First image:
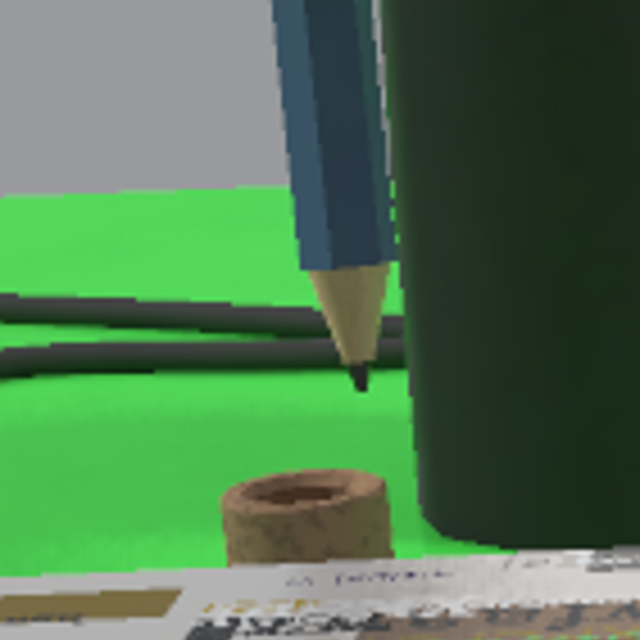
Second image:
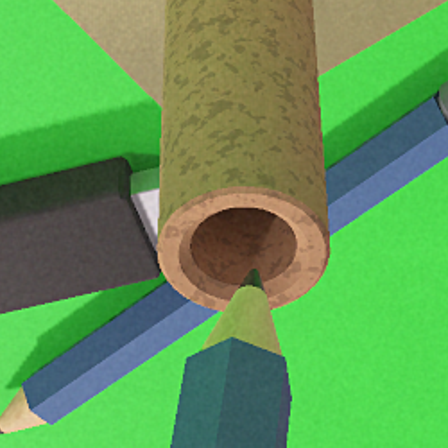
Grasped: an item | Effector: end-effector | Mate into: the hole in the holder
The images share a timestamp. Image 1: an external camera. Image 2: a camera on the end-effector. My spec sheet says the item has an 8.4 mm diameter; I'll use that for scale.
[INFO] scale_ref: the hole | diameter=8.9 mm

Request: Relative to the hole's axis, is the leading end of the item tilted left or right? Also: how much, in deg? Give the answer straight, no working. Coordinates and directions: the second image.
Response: 7° right
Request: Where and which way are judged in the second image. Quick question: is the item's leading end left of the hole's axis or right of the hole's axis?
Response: Right
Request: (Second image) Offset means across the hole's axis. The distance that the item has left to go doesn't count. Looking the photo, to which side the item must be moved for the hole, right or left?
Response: Left
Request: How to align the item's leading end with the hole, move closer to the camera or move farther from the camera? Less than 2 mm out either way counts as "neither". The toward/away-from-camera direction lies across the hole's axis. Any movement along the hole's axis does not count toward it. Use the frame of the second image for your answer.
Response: Farther
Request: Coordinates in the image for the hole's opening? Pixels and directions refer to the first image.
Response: (303, 487)
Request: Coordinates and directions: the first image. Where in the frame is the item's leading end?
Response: (361, 392)
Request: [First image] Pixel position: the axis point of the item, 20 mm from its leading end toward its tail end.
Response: (337, 155)
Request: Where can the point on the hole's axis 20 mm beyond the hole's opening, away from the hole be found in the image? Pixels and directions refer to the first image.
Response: (280, 257)
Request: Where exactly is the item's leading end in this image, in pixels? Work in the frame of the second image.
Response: (254, 272)
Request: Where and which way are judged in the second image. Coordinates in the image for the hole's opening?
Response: (243, 254)
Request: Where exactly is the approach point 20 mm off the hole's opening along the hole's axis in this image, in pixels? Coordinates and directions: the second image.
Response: (247, 445)
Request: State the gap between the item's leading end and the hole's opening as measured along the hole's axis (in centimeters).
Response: 0.79
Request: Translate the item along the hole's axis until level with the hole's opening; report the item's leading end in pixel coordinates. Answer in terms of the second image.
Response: (252, 203)
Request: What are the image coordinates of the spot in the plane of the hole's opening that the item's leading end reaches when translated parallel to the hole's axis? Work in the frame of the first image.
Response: (370, 482)
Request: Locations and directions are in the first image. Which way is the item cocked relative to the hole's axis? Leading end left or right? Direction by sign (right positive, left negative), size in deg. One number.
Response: 0
